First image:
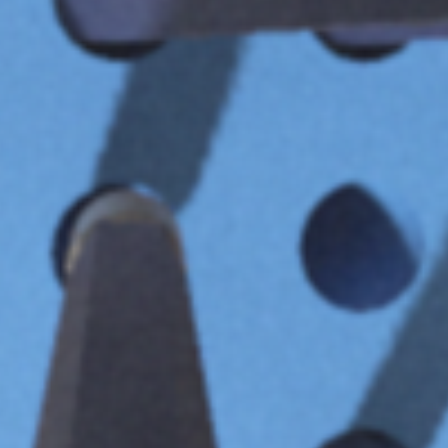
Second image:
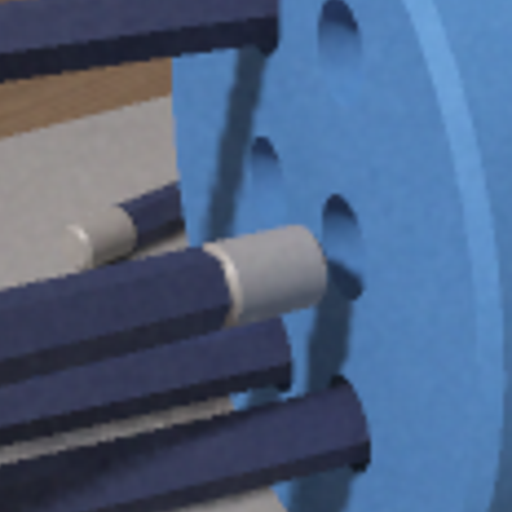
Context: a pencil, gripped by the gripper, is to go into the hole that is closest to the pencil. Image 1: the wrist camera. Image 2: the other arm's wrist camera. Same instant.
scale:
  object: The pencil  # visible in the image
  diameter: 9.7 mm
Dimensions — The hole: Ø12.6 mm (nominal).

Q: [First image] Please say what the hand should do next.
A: Swing the pencil's tail end 12° right and 4° up in the image, pivoting on its leading end. Shift the pencil 1 mm down in the image. Then slide it straight in.
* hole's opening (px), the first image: (118, 251)
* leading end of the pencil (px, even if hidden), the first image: (127, 243)
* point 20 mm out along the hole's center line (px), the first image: (167, 279)
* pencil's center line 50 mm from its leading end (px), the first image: (126, 390)
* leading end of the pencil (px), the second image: (308, 264)
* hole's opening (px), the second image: (343, 247)
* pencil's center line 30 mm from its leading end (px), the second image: (78, 319)
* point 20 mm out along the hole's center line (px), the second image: (181, 279)
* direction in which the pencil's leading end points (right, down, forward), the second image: [0.73, -0.18, 0.66]
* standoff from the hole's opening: 4 mm
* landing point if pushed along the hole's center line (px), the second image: (343, 257)
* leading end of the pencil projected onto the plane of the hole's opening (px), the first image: (117, 237)

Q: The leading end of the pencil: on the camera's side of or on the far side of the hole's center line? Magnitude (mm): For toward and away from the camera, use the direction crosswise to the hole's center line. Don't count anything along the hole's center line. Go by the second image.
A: far side, 1 mm

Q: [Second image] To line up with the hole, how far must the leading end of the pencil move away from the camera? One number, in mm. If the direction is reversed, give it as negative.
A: -1
